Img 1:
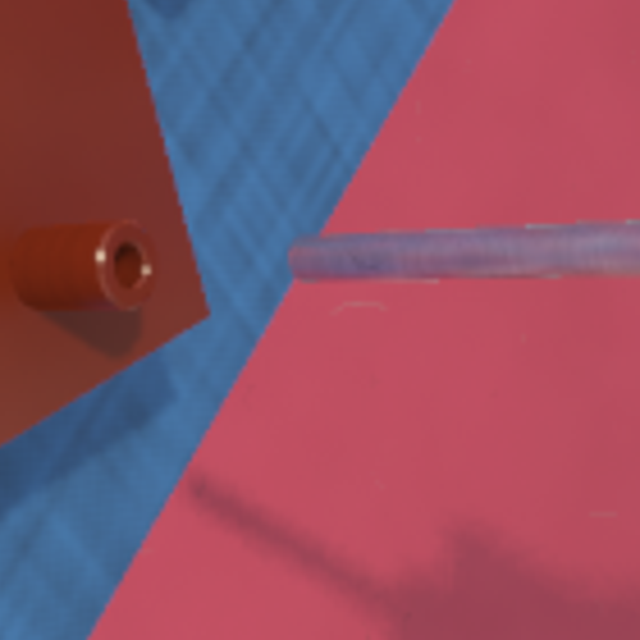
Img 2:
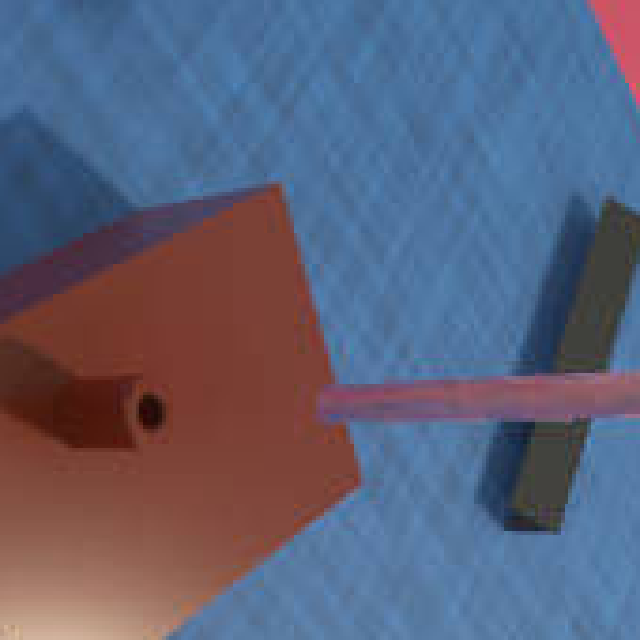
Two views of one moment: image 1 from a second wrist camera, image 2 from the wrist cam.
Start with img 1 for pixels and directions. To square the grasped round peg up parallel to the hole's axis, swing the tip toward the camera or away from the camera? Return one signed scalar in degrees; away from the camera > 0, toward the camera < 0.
-0.1

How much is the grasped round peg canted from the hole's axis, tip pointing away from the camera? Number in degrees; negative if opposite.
0.1

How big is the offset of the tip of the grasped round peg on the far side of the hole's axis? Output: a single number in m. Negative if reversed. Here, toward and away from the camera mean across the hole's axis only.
-0.0030

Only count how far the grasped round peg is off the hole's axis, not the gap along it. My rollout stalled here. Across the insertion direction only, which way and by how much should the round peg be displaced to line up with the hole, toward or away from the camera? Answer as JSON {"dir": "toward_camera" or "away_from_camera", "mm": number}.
{"dir": "away_from_camera", "mm": 3.0}

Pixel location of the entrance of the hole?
[131, 265]

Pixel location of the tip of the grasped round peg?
[296, 259]

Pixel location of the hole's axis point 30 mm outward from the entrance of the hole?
[402, 255]

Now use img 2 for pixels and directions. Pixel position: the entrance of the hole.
[152, 411]

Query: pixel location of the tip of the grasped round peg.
[323, 405]

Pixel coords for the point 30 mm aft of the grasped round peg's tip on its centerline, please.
[609, 394]

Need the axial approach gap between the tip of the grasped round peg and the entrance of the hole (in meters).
0.0216 m

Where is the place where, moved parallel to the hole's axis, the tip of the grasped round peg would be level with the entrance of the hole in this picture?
[170, 410]

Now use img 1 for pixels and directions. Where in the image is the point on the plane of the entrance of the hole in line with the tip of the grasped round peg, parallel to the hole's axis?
[110, 265]

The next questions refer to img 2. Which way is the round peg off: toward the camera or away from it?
Away from the camera, 3.0 mm.

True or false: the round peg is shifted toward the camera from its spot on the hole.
False
